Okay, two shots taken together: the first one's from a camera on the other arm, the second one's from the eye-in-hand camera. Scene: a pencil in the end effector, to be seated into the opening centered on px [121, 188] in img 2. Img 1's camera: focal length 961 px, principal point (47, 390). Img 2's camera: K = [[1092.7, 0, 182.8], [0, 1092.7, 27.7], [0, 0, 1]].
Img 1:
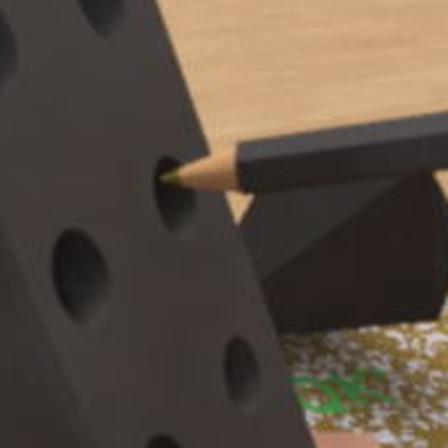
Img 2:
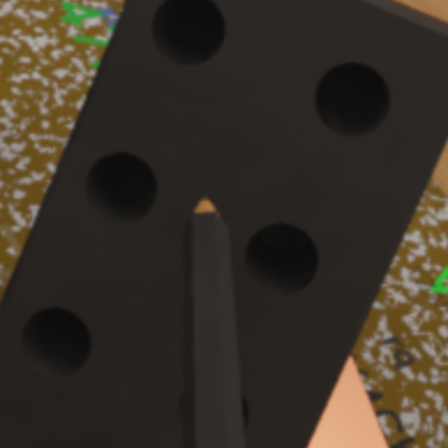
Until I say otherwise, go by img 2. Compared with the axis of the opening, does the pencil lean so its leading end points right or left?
Left

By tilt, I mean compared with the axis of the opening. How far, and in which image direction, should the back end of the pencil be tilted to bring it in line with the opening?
5.7° to the left

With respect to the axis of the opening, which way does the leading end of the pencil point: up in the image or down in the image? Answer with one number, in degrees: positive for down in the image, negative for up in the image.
-14.9

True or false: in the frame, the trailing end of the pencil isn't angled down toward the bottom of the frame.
False

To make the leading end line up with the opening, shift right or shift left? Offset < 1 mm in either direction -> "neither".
Left
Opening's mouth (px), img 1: (82, 278)
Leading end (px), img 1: (163, 179)
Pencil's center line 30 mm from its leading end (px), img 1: (368, 151)
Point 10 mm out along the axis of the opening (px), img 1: (138, 263)
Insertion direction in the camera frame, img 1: [-0.78, 0.13, 0.61]
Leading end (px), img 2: (204, 199)
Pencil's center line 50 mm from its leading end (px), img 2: (210, 353)
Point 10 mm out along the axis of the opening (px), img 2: (113, 199)
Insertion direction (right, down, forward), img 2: [0.10, -0.07, 0.99]
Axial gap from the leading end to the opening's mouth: 9 mm
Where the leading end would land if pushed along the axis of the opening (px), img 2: (208, 188)
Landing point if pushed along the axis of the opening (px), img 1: (112, 195)

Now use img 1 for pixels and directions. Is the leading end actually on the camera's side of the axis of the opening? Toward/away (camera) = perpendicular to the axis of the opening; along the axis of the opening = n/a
No

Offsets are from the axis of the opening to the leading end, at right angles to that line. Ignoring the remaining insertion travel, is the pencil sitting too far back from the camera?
Yes.
